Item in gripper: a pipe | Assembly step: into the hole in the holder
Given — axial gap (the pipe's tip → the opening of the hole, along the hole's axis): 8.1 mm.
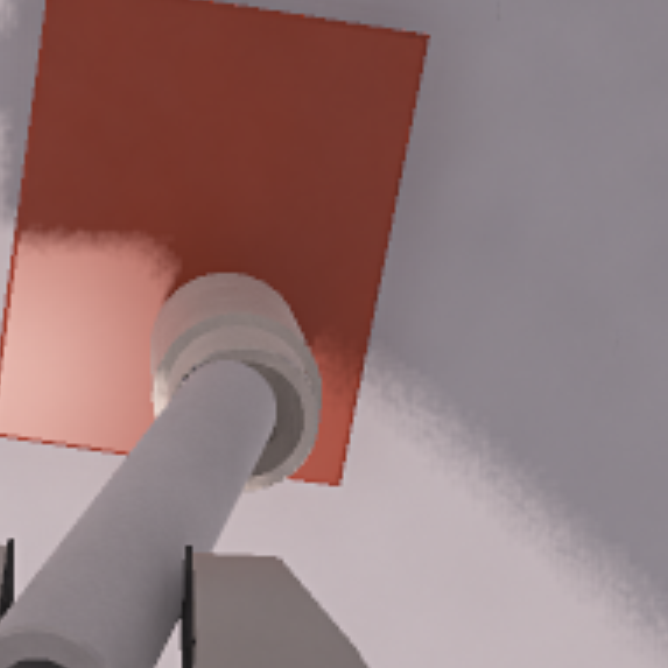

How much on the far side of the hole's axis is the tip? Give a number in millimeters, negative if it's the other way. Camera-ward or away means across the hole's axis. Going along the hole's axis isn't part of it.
-4.7
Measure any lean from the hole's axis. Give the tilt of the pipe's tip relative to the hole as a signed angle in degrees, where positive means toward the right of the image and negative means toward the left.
+12°
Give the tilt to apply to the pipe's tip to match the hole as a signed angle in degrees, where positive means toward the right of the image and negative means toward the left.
-12°
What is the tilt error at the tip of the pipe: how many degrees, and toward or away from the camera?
3° away from the camera
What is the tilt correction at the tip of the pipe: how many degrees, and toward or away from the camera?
3° toward the camera
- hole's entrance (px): [243, 420]
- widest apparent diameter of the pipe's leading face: 100 px
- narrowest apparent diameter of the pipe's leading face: 95 px
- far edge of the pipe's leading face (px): [237, 456]
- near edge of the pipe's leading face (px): [215, 361]
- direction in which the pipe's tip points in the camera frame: [0.23, -0.25, 0.94]
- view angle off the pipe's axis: 18°
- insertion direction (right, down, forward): [0.01, -0.26, 0.97]
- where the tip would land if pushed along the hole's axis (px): [223, 394]
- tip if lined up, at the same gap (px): [247, 436]
